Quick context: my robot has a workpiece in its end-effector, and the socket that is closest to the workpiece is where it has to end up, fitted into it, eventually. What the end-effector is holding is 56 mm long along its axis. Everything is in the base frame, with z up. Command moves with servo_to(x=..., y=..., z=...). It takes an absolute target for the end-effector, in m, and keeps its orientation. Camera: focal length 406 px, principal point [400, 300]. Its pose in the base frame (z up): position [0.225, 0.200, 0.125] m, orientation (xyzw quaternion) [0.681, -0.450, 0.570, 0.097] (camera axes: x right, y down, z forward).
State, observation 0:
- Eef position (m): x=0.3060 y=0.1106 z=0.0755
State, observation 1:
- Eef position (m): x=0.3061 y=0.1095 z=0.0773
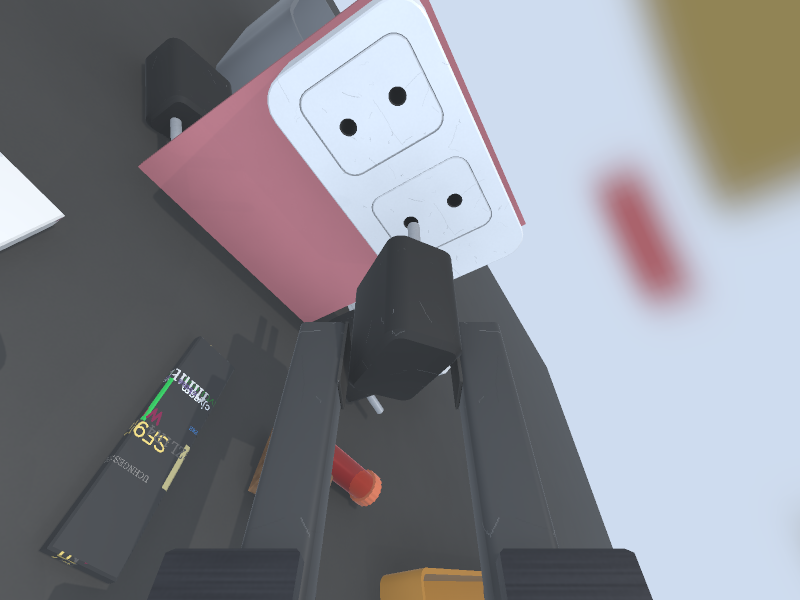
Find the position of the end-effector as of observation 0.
x=0.3060 y=0.1106 z=0.0755

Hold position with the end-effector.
servo_to(x=0.3061, y=0.1095, z=0.0773)

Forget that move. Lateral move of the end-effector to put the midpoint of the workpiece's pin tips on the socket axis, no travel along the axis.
servo_to(x=0.3061, y=0.1096, z=0.0913)
